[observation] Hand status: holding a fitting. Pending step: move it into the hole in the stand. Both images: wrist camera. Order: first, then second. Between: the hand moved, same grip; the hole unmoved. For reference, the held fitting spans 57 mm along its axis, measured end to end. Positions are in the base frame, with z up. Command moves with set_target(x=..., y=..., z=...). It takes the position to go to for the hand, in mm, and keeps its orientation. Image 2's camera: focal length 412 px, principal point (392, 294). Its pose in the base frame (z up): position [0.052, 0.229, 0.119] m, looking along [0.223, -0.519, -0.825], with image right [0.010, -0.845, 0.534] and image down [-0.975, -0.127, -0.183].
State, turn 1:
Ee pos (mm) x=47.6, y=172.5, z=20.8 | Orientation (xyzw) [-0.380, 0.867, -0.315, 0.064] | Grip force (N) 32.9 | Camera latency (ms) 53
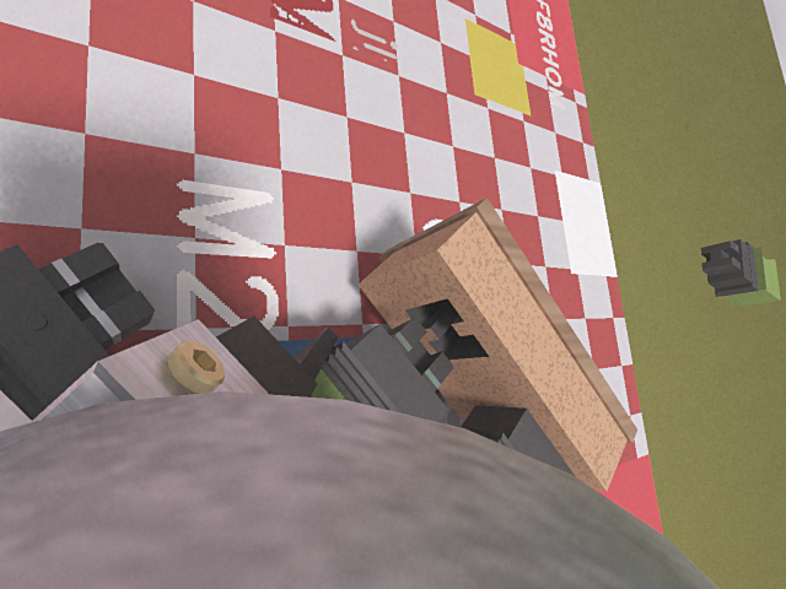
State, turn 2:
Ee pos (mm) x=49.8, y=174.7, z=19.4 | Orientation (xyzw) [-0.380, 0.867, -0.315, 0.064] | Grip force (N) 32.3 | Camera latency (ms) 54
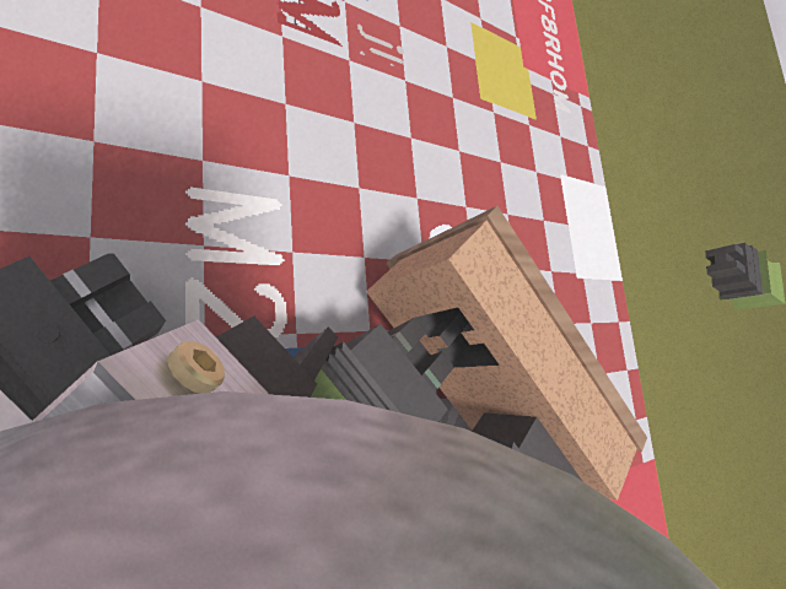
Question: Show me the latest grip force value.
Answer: 32.3 N
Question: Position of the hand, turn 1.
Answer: x=47.6, y=172.5, z=20.8
